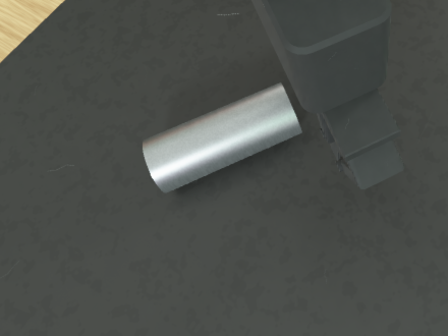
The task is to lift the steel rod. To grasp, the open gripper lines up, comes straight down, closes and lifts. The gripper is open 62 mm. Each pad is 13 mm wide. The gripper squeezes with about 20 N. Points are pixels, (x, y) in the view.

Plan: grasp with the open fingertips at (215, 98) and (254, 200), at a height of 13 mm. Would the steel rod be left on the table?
No
